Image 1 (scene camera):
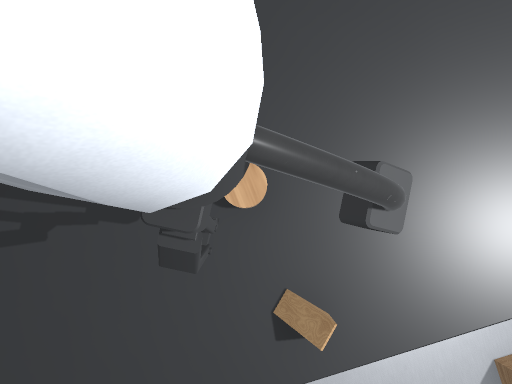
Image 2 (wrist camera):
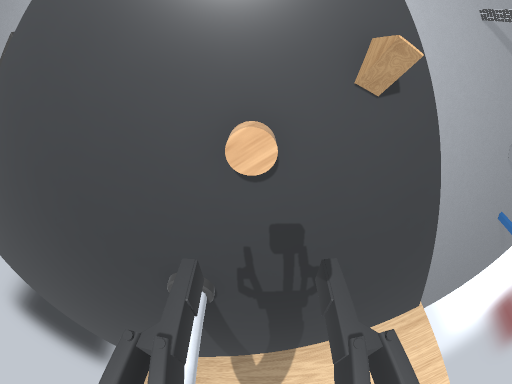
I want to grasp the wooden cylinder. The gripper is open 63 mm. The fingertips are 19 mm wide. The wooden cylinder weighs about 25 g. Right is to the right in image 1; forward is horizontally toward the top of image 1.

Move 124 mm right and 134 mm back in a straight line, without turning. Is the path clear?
Yes
